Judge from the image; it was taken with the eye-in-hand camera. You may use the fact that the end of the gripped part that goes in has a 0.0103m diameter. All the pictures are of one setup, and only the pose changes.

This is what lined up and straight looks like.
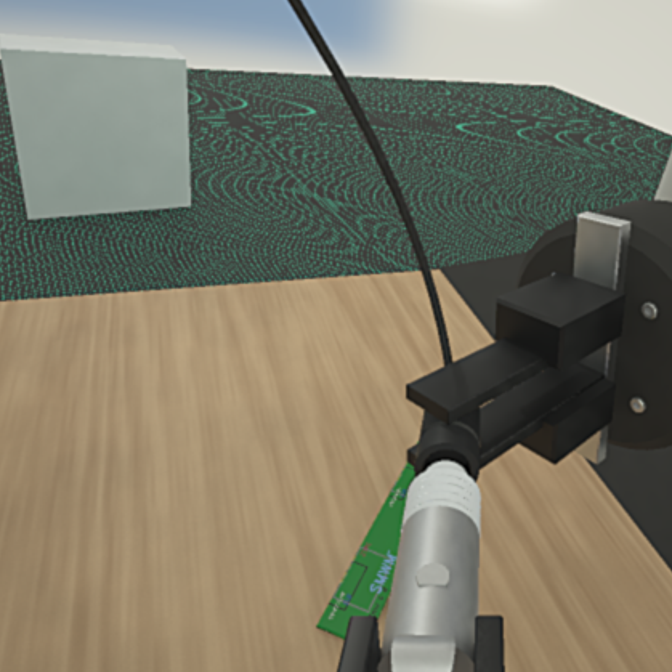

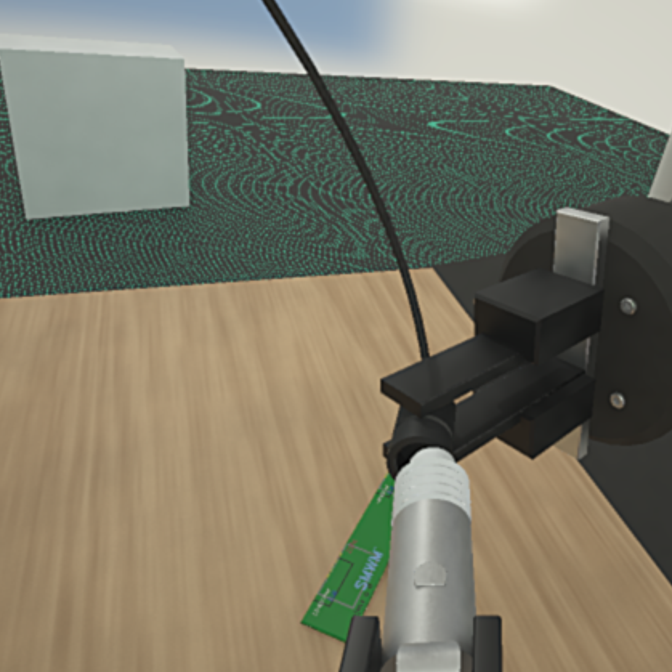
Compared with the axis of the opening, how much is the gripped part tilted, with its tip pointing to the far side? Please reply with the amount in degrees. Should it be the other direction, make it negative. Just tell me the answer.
-5
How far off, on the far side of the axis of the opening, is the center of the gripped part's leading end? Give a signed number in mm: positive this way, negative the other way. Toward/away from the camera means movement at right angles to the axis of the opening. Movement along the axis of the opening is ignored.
-3
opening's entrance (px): (418, 463)
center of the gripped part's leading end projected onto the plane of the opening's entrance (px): (433, 453)

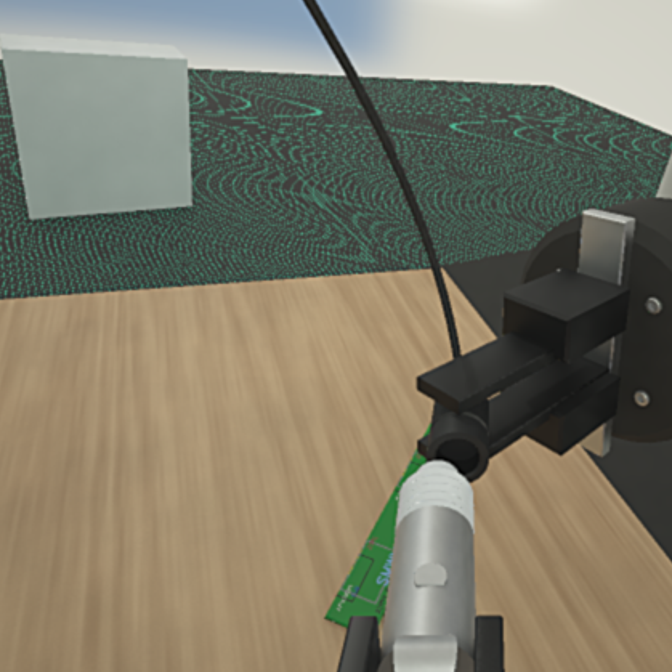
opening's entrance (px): (457, 459)
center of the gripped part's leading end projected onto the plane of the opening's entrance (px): (439, 458)

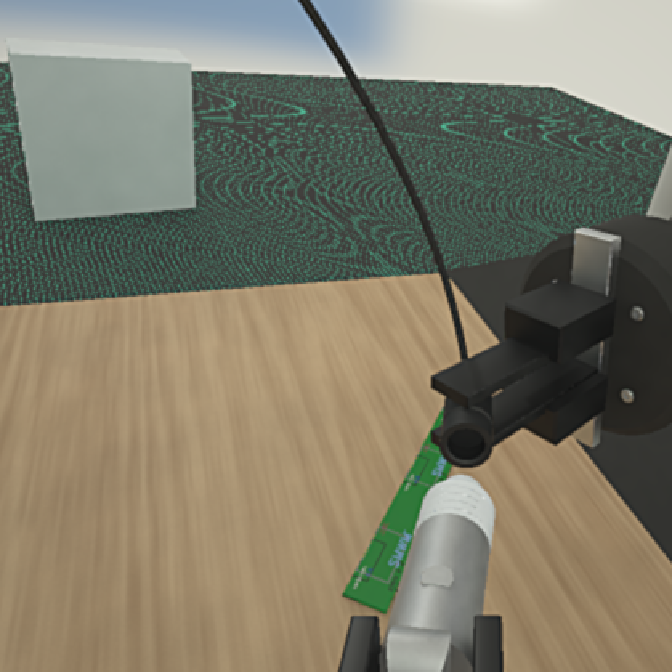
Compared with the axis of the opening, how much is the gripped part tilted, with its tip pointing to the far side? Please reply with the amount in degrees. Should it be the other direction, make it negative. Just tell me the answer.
5
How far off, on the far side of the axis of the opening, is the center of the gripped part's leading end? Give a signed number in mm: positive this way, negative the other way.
-9
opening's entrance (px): (466, 446)
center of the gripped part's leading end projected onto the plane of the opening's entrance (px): (466, 417)

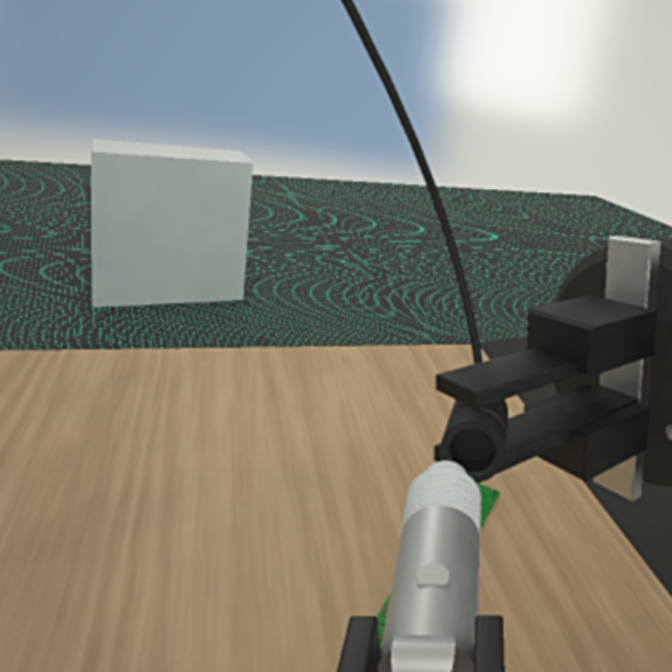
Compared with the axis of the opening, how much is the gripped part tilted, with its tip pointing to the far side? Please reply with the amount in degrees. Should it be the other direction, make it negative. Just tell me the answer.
-9
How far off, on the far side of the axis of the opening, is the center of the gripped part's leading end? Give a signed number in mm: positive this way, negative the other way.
6
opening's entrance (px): (472, 452)
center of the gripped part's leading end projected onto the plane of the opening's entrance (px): (448, 470)

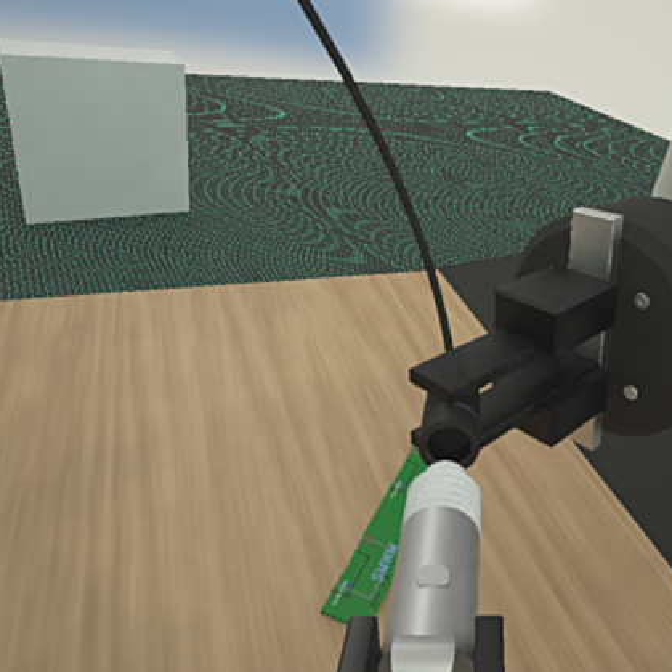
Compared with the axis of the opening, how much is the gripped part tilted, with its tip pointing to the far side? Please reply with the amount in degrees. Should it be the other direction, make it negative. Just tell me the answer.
-1
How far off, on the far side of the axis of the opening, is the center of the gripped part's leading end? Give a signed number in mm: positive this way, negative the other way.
0
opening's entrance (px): (448, 447)
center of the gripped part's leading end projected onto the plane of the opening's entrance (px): (448, 447)
